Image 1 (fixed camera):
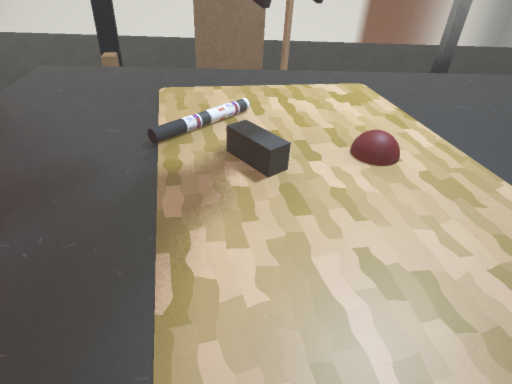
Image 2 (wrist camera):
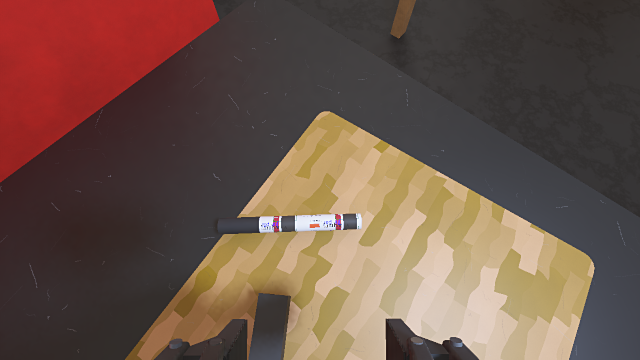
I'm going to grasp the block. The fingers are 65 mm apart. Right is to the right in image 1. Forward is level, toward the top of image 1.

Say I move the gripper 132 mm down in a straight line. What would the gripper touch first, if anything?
The block
